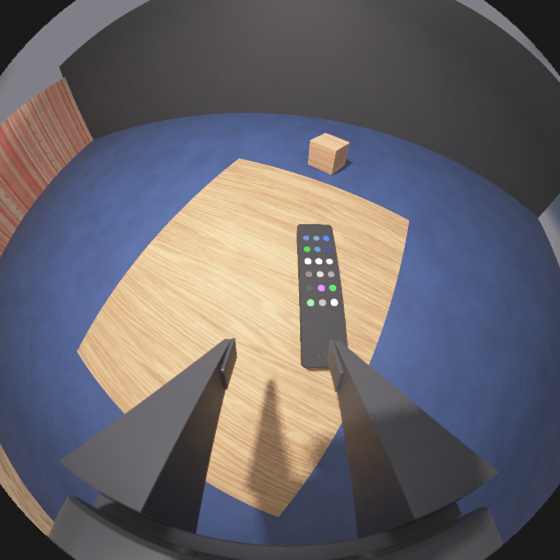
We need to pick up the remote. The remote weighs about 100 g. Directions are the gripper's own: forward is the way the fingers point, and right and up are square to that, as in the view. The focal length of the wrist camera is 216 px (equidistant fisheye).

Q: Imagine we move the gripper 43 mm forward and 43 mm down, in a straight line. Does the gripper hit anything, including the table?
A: No.

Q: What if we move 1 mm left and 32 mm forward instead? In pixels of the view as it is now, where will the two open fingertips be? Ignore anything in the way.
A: (243, 321) and (318, 323)

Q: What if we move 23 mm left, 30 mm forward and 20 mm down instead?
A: (217, 344) and (287, 347)

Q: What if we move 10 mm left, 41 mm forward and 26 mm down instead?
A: (237, 343) and (303, 345)

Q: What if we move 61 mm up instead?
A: (229, 241) and (339, 243)

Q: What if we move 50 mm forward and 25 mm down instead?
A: (250, 336) and (314, 337)

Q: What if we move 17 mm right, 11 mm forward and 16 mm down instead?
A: (267, 359) and (347, 358)

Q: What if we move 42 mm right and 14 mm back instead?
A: (311, 365) and (401, 359)
